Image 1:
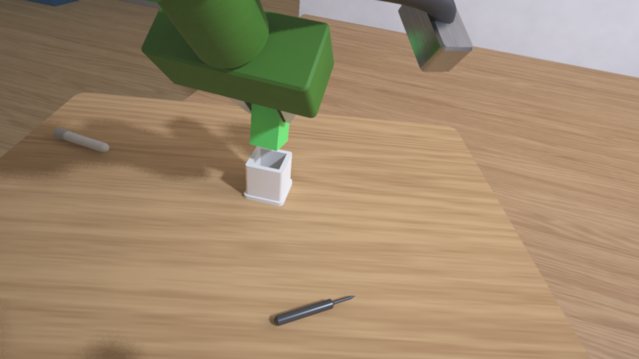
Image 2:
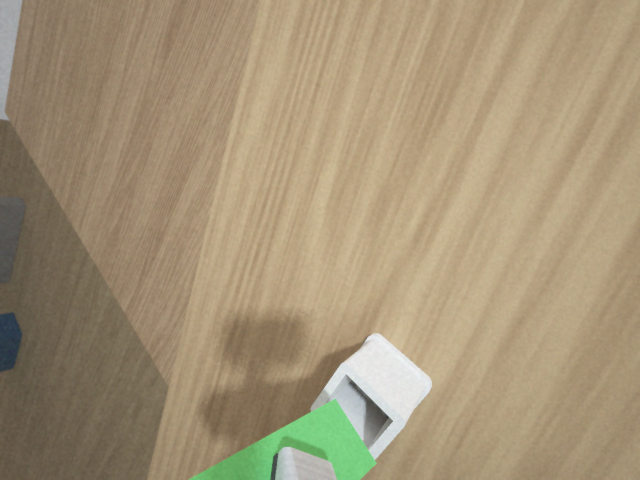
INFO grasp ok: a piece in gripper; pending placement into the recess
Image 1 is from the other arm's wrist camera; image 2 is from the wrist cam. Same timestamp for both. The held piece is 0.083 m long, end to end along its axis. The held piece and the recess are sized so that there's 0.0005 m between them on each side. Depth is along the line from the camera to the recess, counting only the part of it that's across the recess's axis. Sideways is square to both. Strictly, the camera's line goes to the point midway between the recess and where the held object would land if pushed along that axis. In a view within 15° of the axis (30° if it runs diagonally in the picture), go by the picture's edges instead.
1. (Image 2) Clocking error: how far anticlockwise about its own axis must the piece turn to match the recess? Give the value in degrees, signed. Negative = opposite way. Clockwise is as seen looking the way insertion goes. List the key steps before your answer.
Across its tip, its midline runs from (319, 415) to (356, 479)
Matched to the recess, that would run from (317, 417) to (358, 477)
So it's rolled about 7° clockwise
Answer: 7
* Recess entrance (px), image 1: (269, 158)
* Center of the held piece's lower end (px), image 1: (269, 142)
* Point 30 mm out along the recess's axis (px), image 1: (270, 129)
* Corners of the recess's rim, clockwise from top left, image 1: (260, 148), (287, 153), (279, 169), (250, 163)
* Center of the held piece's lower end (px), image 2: (336, 445)
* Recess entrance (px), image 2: (353, 415)
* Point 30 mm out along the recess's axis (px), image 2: (315, 460)
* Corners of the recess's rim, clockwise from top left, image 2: (346, 373), (393, 421), (361, 458), (319, 411)
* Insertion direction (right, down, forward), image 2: [0.53, -0.05, 0.85]
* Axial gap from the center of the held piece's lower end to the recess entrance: 18.1 mm
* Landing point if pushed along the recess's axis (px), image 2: (357, 420)
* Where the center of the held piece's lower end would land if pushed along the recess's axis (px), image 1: (268, 160)
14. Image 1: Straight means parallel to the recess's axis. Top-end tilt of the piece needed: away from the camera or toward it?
The top end needs tilting 9° toward the camera.
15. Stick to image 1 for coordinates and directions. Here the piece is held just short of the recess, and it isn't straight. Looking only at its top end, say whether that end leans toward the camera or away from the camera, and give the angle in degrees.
Away from the camera, 9°
